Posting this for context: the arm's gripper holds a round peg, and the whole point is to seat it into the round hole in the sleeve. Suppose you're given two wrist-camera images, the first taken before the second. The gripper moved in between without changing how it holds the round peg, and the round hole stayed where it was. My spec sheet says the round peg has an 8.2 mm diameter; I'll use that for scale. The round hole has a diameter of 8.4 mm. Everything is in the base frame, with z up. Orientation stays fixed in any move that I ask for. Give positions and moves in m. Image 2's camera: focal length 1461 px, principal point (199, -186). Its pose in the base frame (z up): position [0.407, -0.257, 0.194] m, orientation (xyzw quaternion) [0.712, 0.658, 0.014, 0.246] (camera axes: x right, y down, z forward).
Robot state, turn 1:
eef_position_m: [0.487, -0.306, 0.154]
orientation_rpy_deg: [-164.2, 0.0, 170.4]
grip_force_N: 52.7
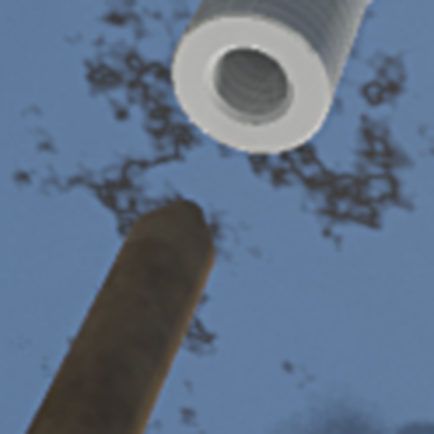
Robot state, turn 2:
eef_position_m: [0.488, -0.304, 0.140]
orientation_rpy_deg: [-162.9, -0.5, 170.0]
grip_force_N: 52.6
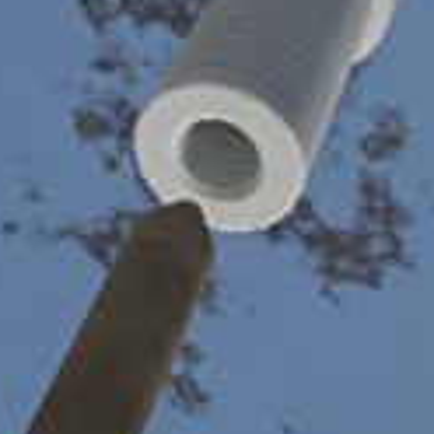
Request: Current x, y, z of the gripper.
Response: [0.488, -0.304, 0.140]
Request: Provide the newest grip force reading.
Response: 52.6 N
